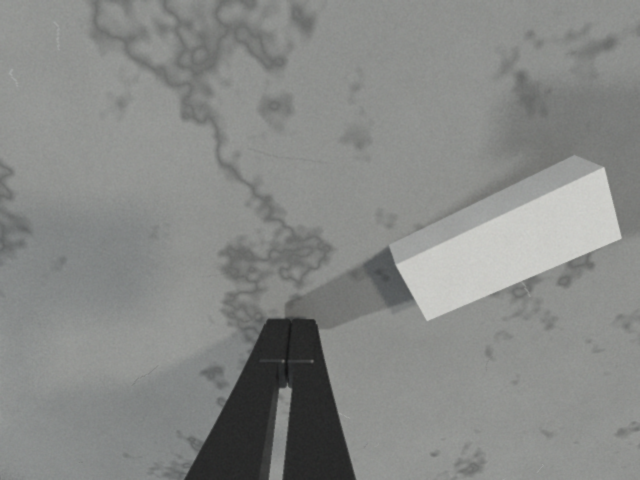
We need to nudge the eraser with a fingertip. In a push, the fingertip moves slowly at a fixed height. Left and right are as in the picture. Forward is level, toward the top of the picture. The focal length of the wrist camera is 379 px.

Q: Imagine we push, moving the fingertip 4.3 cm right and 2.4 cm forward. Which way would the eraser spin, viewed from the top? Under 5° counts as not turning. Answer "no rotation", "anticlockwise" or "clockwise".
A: no rotation

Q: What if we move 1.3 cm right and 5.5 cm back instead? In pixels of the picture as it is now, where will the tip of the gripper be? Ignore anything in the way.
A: (326, 434)

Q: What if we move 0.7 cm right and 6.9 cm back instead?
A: (312, 457)

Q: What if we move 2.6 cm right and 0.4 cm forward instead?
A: (366, 322)

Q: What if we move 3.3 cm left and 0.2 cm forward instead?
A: (197, 325)
